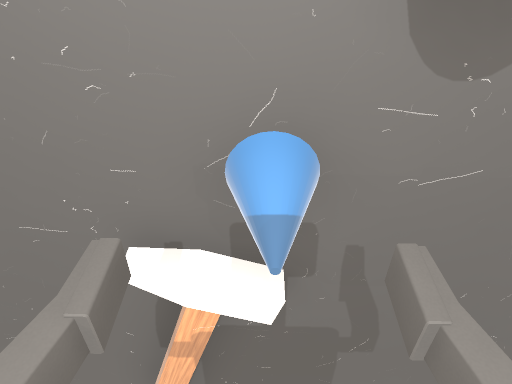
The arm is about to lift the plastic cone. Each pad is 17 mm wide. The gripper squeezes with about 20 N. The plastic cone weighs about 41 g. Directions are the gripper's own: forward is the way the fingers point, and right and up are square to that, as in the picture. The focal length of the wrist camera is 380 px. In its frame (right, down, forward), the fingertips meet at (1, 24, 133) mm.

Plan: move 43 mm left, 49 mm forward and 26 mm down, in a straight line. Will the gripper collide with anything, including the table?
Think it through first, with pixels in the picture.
Path of the gripper's tip: (257, 260) to (171, 220)
Height above the table: 71 mm to 22 mm
After 47 mm, a finger hits the plastic cone at (298, 224).
Answer: Yes.

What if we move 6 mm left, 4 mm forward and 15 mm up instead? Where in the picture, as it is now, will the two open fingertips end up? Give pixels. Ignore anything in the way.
(102, 217) and (376, 222)

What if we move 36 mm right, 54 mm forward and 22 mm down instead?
(239, 210) and (424, 213)
